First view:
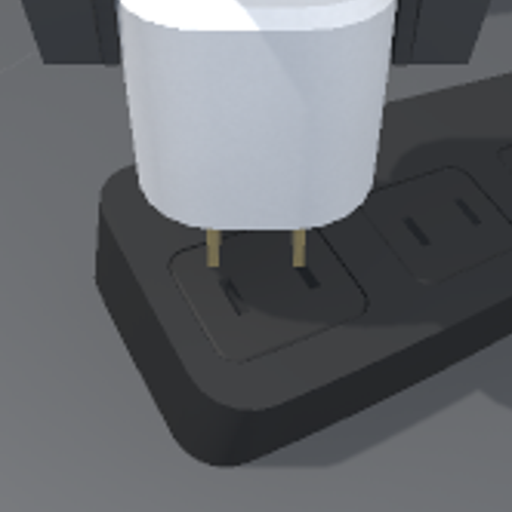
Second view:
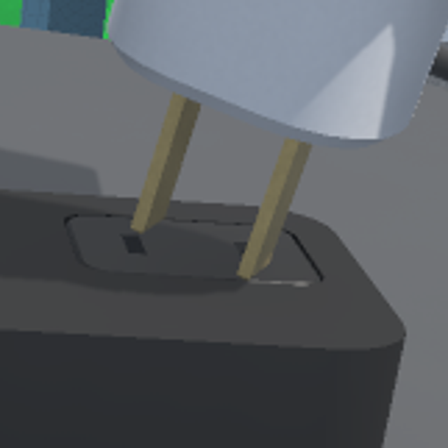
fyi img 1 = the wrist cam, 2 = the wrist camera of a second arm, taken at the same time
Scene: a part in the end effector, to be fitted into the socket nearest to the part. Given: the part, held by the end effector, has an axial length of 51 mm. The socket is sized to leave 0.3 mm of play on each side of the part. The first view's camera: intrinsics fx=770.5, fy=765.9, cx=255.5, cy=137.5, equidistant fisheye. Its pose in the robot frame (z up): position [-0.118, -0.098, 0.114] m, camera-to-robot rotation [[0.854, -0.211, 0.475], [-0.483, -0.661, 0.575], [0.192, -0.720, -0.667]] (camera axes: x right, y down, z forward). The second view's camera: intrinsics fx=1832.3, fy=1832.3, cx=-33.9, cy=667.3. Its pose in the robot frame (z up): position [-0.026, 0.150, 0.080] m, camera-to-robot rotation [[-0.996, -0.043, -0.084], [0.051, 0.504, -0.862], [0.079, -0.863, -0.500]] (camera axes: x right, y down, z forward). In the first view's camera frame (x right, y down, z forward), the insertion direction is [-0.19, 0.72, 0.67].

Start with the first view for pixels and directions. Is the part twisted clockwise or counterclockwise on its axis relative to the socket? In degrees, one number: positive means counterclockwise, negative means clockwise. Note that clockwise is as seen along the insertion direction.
-29.6
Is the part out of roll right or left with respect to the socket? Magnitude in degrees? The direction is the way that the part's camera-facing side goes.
29.6 degrees left
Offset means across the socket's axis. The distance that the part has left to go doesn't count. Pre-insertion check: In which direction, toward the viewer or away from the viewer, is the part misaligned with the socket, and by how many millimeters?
Away from the viewer, 4 mm
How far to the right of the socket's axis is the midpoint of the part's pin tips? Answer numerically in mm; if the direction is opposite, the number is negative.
-4
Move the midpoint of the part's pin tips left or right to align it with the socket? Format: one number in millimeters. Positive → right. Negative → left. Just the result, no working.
4
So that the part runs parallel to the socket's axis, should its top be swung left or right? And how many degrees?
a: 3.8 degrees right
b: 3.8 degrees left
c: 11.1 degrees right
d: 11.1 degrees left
c
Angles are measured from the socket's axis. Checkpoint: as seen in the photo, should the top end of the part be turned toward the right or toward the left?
right
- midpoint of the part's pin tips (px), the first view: (256, 252)
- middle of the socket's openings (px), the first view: (269, 283)
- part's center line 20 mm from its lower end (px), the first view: (256, 157)
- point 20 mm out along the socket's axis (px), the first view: (300, 196)
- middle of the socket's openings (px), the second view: (190, 247)
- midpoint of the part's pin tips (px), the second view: (199, 248)
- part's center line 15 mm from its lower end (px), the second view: (244, 115)
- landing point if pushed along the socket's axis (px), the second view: (197, 262)
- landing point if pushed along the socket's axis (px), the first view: (254, 258)
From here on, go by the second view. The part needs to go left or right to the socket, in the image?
Left
